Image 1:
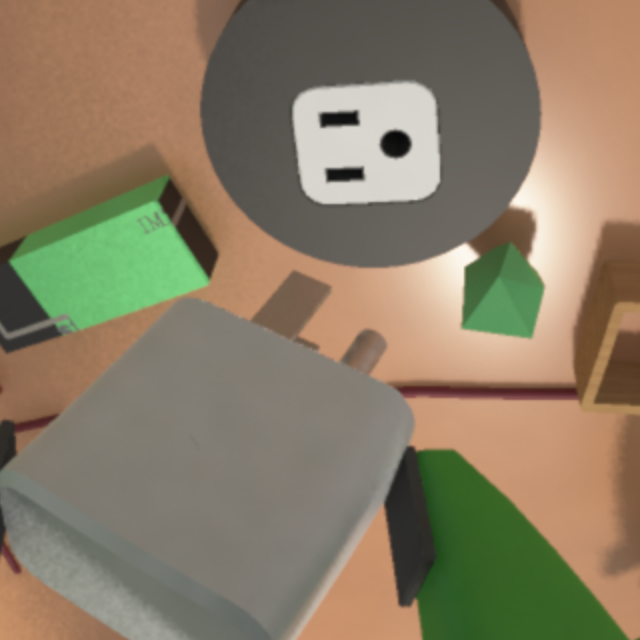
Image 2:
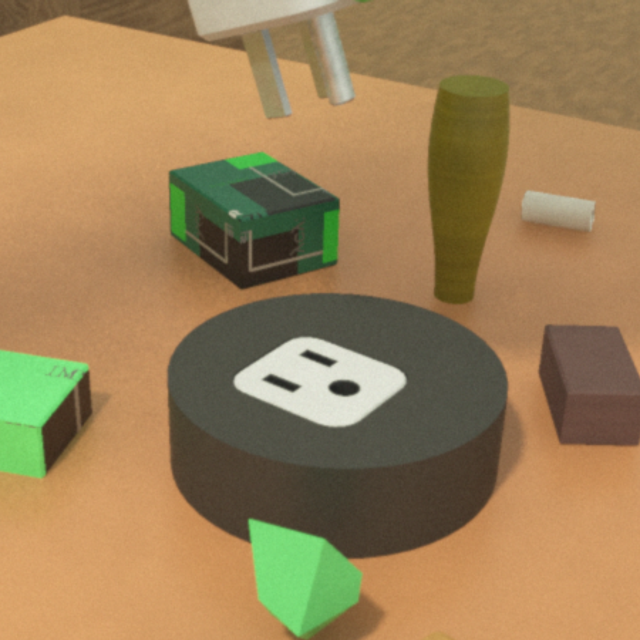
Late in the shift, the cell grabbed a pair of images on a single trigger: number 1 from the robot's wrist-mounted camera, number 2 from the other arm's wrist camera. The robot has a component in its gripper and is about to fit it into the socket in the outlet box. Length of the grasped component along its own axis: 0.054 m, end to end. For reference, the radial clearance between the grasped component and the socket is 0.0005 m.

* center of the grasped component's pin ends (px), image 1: (338, 324)
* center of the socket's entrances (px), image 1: (367, 145)
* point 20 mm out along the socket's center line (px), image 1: (361, 195)
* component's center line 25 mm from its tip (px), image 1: (252, 437)
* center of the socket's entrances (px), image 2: (320, 378)
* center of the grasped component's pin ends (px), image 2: (323, 105)
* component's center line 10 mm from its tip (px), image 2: (307, 49)
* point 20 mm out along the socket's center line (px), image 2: (323, 290)
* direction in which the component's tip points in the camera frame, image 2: [0.27, 0.91, 0.32]
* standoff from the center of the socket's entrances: 57.1 mm
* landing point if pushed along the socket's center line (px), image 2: (313, 377)
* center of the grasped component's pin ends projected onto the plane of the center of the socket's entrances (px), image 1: (361, 148)
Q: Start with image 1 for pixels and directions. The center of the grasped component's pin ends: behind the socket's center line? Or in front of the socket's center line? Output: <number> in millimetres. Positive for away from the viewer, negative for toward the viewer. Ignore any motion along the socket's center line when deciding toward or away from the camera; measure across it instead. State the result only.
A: 0.8
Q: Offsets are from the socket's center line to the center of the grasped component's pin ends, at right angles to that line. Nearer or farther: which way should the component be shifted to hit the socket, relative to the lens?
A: Nearer
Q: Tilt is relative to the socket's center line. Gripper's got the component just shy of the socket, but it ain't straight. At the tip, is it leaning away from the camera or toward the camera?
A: Toward
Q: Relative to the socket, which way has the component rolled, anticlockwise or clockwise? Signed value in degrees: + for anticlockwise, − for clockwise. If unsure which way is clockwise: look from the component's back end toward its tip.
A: -14
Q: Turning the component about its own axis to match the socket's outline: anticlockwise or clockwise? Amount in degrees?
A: 14° anticlockwise
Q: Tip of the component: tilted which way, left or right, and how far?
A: 20° to the right
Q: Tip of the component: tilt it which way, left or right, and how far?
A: 20° to the left
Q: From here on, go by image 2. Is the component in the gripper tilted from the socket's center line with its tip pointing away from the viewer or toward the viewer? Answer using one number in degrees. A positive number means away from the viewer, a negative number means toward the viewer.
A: -11
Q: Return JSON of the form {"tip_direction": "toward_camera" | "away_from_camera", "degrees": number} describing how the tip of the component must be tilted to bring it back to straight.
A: {"tip_direction": "away_from_camera", "degrees": 11}
